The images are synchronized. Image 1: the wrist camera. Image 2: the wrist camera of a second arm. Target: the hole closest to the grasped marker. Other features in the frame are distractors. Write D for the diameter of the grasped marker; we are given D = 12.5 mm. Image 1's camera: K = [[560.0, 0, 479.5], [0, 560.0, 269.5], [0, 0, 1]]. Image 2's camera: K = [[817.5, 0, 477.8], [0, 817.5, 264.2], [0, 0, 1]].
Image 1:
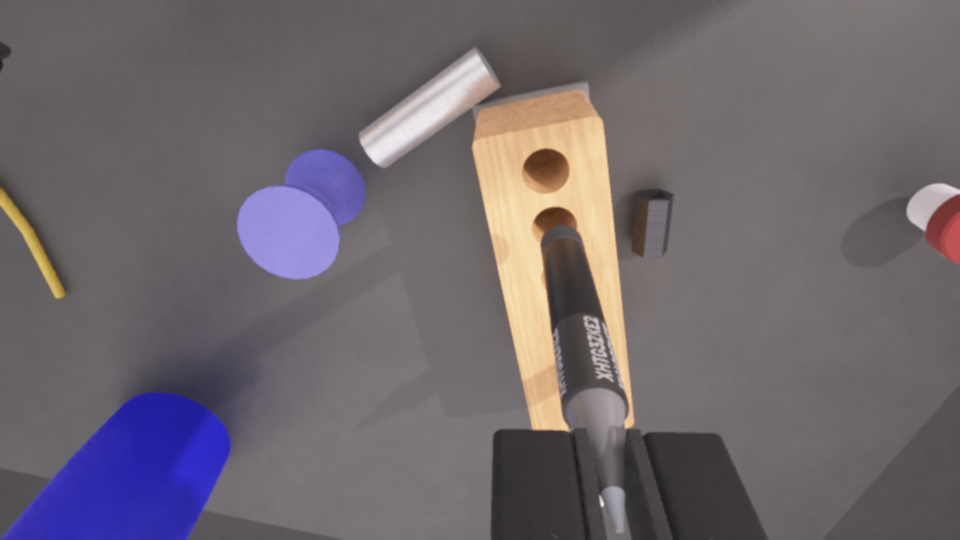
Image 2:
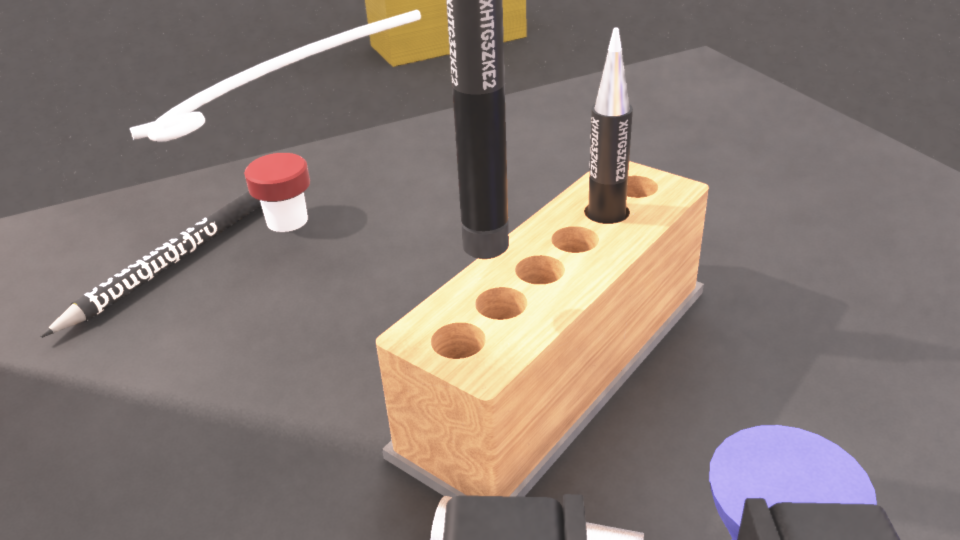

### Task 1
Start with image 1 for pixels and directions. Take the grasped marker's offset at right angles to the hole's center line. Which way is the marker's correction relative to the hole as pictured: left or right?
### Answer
Left
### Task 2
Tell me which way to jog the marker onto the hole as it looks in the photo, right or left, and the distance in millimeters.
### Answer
Left, 1 millimeter
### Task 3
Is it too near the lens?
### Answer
Yes
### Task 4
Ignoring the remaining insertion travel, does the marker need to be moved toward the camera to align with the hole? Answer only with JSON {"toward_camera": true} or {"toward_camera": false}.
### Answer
{"toward_camera": false}
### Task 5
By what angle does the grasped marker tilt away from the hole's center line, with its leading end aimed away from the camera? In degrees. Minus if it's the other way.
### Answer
-1
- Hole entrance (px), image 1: (554, 227)
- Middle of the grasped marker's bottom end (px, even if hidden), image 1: (561, 242)
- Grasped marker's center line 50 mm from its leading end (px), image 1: (581, 344)
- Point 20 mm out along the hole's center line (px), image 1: (559, 254)
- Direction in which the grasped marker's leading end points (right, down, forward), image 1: [0.04, -0.48, 0.88]
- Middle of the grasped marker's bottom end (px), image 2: (485, 248)
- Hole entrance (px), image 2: (501, 303)
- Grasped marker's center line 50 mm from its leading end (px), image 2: (477, 72)
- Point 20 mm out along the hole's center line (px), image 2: (498, 245)
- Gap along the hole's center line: 22 mm
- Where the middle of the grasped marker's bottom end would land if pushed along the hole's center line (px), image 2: (489, 310)
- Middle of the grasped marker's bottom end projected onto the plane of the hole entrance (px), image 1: (555, 214)
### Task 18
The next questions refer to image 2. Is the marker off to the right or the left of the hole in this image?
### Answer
The left
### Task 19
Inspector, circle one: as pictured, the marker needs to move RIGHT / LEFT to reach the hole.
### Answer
Right
